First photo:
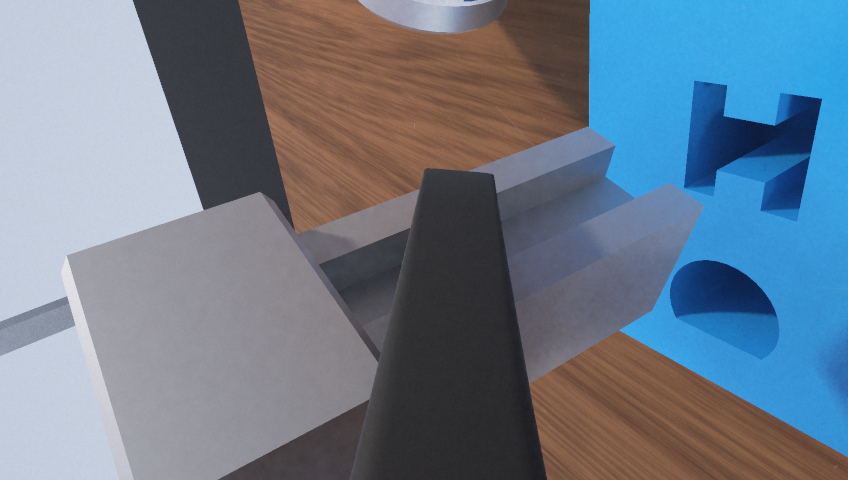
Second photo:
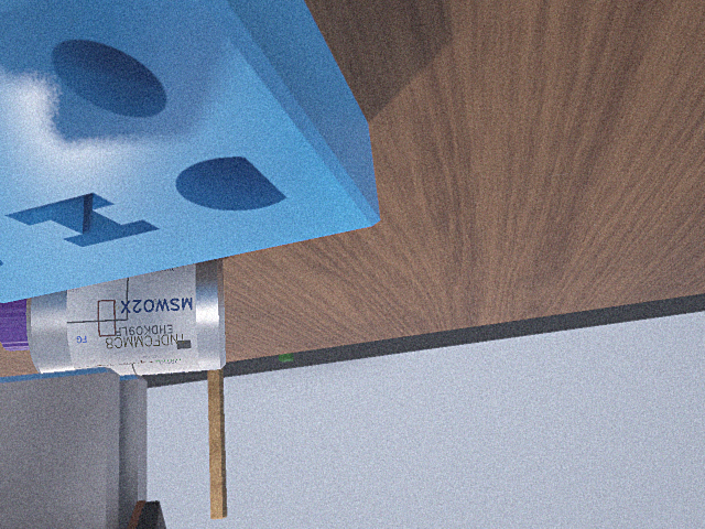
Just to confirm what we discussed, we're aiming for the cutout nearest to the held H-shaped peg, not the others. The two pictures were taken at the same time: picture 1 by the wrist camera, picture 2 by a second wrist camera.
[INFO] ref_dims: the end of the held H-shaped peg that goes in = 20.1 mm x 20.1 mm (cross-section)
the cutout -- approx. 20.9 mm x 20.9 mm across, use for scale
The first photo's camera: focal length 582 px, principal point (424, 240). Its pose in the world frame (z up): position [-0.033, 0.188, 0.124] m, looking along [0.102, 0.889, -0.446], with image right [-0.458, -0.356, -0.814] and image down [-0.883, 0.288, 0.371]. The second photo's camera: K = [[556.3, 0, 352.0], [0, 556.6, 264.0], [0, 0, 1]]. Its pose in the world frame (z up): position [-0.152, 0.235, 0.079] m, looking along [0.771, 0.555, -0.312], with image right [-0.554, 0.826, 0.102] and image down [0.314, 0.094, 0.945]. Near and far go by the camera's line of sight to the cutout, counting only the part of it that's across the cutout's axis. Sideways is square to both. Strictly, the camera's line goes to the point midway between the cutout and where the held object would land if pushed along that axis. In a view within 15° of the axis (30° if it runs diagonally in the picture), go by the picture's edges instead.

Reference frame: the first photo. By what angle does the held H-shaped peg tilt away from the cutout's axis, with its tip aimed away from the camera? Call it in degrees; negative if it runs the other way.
-1
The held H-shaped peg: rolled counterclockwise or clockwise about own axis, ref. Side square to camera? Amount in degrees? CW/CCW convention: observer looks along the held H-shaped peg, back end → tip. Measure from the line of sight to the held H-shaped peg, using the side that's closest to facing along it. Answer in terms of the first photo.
Counterclockwise, 33°
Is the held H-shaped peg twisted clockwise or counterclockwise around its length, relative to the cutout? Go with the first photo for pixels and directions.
Clockwise
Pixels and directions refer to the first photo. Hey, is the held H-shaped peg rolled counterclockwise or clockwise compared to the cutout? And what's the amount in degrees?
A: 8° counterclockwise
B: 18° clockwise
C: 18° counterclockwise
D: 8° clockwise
B
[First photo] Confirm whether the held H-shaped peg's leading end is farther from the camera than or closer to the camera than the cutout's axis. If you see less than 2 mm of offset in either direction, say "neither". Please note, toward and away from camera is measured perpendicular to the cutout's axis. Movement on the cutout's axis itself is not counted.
neither
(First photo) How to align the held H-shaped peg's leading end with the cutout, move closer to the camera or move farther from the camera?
Farther
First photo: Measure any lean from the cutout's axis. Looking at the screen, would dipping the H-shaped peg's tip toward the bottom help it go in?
No
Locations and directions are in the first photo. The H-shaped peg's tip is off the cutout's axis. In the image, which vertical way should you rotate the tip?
Up
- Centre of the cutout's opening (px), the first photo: (744, 149)
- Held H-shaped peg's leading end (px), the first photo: (626, 216)
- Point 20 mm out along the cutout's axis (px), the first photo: (671, 187)
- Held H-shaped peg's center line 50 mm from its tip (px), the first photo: (310, 368)
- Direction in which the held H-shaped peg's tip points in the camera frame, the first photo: [0.84, -0.35, 0.42]
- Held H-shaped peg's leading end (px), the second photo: (75, 376)
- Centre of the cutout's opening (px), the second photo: (87, 222)
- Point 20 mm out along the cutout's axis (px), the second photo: (82, 315)
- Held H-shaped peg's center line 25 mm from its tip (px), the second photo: (70, 518)
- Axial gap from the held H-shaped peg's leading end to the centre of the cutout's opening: 32.0 mm
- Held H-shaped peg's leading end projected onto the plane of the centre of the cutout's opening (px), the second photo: (83, 220)
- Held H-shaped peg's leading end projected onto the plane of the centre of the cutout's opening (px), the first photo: (749, 150)
